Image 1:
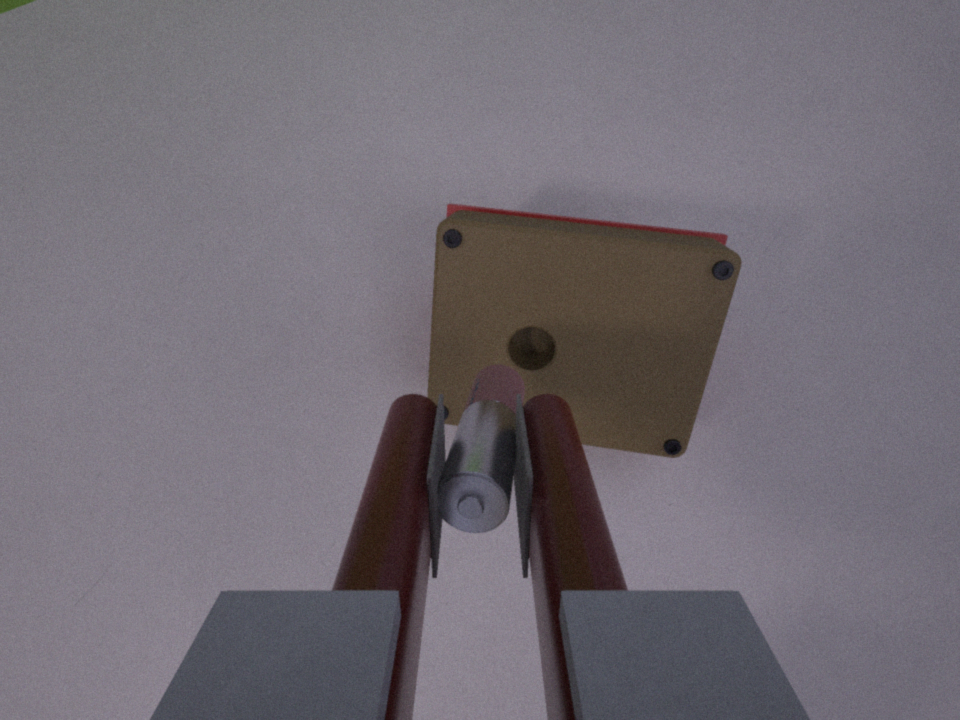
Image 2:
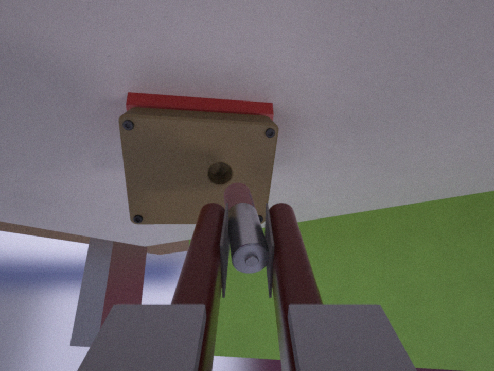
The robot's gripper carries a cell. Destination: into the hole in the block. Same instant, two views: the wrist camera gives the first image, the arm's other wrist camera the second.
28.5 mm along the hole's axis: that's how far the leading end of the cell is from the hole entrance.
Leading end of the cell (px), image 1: (498, 387)
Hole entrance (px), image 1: (531, 349)
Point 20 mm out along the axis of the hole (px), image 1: (528, 375)
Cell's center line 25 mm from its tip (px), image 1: (487, 434)
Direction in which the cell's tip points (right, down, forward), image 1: [0.14, -0.39, 0.91]
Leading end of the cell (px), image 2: (237, 194)
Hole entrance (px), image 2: (220, 174)
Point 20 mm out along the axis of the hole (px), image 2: (221, 188)
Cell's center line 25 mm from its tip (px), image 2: (242, 220)
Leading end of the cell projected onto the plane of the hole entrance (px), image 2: (232, 173)
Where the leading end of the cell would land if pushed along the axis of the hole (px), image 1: (507, 349)
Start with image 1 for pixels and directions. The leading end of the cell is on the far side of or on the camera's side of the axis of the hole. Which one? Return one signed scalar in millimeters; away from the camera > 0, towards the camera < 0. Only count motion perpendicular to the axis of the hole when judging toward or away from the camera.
+1.2
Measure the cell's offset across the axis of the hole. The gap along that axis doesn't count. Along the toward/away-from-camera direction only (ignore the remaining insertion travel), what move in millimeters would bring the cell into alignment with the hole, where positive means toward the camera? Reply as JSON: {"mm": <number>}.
{"mm": 1.2}
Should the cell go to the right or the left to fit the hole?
It should go to the right.
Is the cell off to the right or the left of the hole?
It's off to the left.
